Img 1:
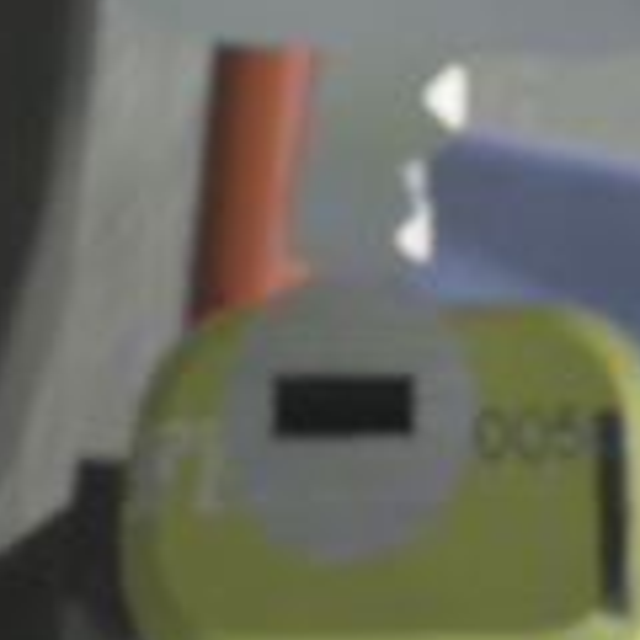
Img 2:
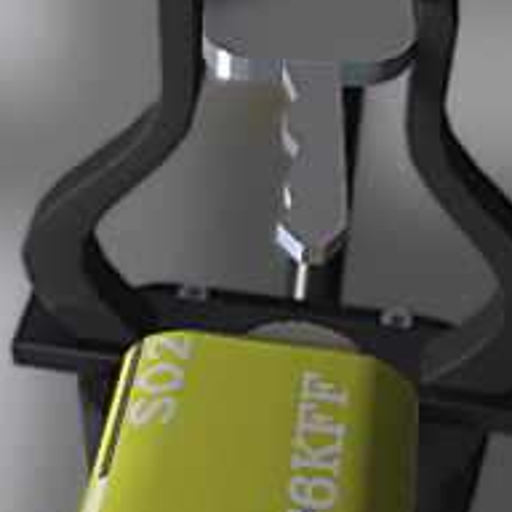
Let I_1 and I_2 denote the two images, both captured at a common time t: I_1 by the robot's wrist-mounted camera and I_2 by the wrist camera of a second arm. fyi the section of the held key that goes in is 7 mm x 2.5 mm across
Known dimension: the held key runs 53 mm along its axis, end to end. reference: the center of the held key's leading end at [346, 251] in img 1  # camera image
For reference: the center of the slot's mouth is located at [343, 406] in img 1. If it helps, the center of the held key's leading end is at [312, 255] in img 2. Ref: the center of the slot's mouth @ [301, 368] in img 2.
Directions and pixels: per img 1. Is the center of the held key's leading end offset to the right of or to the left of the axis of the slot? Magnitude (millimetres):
Right, 0.8 mm
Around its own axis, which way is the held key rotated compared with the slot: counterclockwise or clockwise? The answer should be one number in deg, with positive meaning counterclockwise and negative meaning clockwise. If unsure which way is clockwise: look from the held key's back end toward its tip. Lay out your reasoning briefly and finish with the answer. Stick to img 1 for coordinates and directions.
Across its tip, its midline runs from [325, 251] to [367, 252]
Matched to the slot, that would run from [325, 251] to [367, 252]
So it's rolled about 0°
Answer: 0
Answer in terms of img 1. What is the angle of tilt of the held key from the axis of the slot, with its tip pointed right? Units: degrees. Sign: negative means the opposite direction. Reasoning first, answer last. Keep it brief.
Tip at [346, 251]
20 mm back along its center line: [391, 86]
If it were straight, that would be at [333, 86]
The difference has a component of 57.5 px right
At about 23.33 px/mm, that's 57.5 / 23.33 = 2.5 mm
Its back end leans asin(2.5 / 20) = 7° that way, so its tip points left
Answer: -7
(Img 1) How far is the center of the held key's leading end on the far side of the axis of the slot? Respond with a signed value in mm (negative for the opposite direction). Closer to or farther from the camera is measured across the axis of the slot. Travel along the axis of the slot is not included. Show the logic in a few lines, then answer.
Img 1: tip at [346, 251], slot at [343, 406]
Img 2: tip at [312, 255], slot at [301, 368]
Let g be the gap along the axis, d the offset away from img 1's camera, and s the offset to the right in img 1
s ≈ 0.8 mm
In img 1 it looks 6.3 mm out along the axis: 0.27 g + 0.96 d - 0.01 s = 6.3
In img 2 it looks 10.8 mm out along the axis: 0.8 g + 0.6 d + 0.05 s = 10.8
Solving: g = 10.8 mm, d = 3.5 mm
Answer: 3.5
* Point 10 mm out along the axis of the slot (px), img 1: [337, 340]
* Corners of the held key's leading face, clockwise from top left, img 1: [326, 223], [368, 224], [367, 281], [324, 279]
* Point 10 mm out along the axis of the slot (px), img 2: [313, 286]
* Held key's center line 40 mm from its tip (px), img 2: [307, 11]
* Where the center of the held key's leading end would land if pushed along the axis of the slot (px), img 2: [299, 343]
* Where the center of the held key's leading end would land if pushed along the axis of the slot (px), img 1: [352, 326]
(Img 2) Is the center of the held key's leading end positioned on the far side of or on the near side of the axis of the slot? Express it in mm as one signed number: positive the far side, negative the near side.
-3.6
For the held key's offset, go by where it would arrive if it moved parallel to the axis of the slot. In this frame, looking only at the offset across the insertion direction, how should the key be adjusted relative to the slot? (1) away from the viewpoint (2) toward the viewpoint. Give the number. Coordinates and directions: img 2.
1
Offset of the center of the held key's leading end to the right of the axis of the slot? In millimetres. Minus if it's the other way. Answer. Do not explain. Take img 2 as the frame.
-0.5
